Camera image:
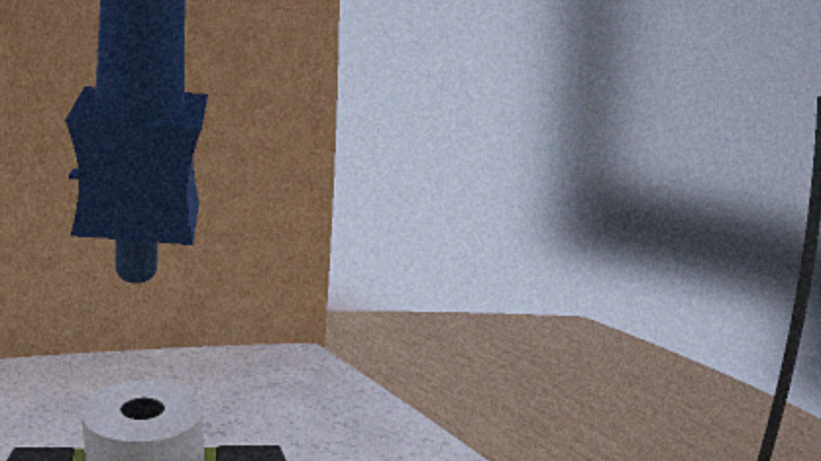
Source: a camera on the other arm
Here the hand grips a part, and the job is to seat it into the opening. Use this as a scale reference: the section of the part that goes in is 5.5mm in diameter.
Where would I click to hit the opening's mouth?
(142, 408)
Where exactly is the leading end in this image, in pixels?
(136, 272)
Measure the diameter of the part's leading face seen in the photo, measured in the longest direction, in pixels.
36
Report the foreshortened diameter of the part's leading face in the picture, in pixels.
21
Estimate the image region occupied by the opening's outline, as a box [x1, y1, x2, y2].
[121, 398, 163, 419]
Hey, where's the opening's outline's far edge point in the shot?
(141, 398)
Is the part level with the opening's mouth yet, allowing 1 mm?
no
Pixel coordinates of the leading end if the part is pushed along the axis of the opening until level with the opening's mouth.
(142, 408)
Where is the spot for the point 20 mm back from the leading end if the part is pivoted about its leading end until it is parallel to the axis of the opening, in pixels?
(130, 120)
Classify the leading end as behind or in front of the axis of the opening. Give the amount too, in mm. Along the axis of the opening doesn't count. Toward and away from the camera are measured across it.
0.0 mm
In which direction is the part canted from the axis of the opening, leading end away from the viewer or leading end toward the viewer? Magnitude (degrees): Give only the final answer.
16.5 degrees away
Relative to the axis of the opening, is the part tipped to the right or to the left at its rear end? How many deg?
2.6 degrees right
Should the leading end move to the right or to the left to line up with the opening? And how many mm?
0.0 mm
